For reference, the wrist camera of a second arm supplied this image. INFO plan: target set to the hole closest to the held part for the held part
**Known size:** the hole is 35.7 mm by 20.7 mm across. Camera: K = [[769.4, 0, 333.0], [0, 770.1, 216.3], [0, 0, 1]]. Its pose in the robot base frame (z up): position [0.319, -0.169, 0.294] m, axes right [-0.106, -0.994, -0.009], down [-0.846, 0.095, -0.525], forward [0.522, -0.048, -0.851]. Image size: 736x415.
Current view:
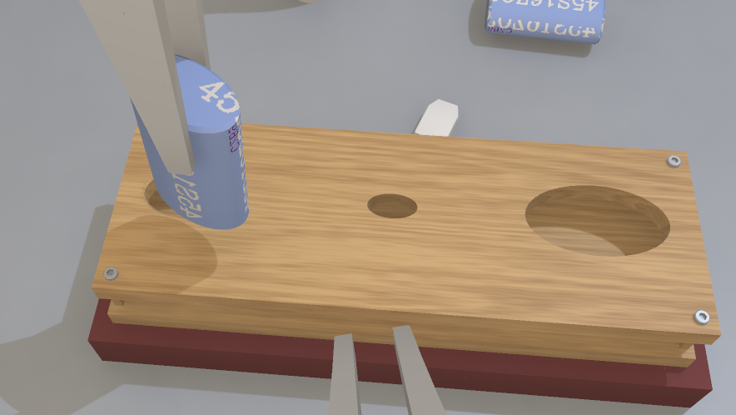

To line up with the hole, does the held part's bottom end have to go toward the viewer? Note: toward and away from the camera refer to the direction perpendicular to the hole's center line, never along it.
no
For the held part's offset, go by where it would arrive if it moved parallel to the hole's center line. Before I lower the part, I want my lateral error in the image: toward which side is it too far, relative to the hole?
The right.
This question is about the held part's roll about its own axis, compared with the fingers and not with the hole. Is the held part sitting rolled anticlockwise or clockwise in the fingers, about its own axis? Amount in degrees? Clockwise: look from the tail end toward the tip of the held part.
clockwise, 30.0°
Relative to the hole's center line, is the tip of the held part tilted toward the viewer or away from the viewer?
away
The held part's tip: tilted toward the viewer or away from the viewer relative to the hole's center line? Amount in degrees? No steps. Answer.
away, 3.4°
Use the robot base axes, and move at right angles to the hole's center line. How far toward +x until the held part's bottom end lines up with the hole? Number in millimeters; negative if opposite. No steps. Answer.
17
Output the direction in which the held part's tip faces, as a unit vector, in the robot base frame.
[0.05, 0.05, -1.00]
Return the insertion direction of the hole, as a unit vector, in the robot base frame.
[0.00, 0.00, -1.00]
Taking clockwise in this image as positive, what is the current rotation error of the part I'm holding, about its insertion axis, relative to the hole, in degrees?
+30.2°
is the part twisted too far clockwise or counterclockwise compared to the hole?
clockwise
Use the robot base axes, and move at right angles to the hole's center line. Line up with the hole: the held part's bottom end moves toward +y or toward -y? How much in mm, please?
+y, 6 mm
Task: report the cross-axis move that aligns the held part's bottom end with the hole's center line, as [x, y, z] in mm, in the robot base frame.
[17.0, 6.4, 0.0]
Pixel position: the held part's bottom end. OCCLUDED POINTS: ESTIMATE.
(201, 194)
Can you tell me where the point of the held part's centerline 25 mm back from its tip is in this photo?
(193, 151)
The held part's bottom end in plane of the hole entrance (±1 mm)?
no
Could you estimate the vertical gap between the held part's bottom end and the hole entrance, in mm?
23 mm
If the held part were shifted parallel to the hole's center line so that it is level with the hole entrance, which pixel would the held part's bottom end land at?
(211, 231)
